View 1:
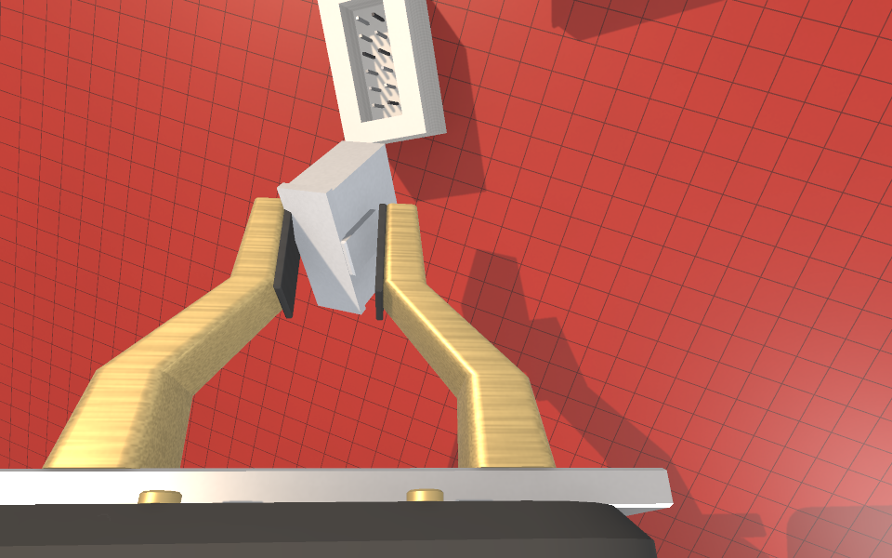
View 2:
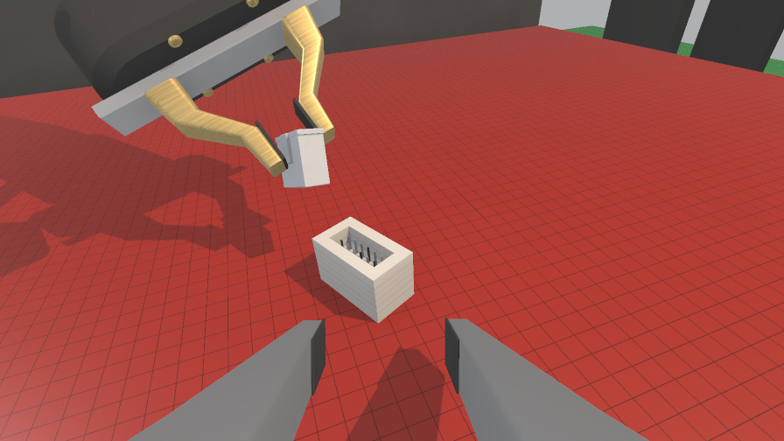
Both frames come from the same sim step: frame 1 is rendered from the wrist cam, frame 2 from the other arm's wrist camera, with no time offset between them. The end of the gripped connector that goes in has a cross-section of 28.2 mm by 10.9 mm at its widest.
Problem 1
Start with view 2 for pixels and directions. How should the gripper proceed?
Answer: Swing the gripped connector's tail end 27 deg nearer to the camera, pivoting on its leading end. Roll it 10 deg anticlockwise, as seen from its tail end. Shift the gripped connector 19 mm to the right and 27 mm nearer to the camera. Then slide it straight in.
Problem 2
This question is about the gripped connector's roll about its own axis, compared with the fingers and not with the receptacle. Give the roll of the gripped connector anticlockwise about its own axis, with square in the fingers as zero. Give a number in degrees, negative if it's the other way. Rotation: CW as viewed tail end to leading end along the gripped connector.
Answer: +13
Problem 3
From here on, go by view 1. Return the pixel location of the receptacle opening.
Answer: (370, 59)
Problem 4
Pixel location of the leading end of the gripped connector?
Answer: (376, 198)
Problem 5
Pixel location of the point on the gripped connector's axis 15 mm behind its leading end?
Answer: (342, 233)
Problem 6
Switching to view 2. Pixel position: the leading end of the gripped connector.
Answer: (305, 186)
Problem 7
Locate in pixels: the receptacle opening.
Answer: (360, 245)
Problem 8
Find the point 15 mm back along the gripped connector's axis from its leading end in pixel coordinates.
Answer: (300, 152)
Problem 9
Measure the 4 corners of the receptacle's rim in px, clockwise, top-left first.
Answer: (329, 237), (348, 226), (394, 253), (374, 267)
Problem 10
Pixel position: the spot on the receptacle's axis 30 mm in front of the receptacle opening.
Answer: (352, 183)
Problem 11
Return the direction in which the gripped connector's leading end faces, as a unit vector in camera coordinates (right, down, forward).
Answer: [0.12, 0.98, 0.15]
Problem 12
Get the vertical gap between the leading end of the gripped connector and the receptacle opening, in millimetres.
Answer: 17
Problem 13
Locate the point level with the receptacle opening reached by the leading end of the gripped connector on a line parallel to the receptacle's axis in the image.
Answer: (312, 217)
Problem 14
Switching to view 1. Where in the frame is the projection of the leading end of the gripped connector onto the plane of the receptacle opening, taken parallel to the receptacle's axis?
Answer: (398, 191)
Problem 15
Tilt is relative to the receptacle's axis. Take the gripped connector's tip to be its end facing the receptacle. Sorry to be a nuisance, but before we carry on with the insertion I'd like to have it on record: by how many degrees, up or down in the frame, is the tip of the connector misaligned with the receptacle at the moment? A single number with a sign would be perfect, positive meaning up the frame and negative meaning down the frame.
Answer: +24°
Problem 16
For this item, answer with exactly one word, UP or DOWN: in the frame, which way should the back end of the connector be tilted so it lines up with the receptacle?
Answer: UP
